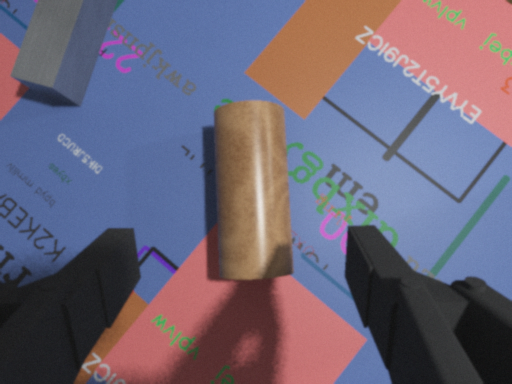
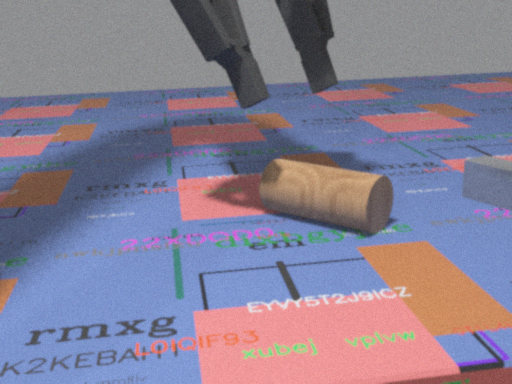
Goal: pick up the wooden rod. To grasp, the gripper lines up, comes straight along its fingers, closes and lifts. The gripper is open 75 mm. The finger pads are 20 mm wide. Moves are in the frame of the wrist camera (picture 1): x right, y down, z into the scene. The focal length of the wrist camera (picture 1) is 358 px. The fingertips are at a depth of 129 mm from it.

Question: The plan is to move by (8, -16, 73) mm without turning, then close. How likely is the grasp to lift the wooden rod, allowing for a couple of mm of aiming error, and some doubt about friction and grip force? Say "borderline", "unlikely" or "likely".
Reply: likely
